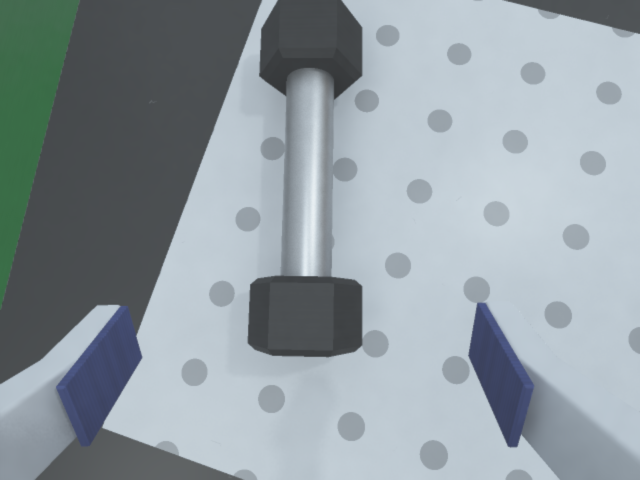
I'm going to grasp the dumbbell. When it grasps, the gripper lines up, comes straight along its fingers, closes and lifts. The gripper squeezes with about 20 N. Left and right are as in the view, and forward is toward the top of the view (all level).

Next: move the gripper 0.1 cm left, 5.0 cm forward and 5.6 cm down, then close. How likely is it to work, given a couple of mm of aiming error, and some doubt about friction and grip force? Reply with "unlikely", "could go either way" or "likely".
unlikely

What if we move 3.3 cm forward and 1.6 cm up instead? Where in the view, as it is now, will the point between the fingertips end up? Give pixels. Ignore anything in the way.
(297, 207)

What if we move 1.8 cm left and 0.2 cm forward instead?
(241, 323)

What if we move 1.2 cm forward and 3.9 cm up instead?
(286, 283)

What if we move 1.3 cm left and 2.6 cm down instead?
(272, 325)

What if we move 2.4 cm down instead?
(307, 326)

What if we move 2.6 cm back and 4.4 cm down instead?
(310, 390)
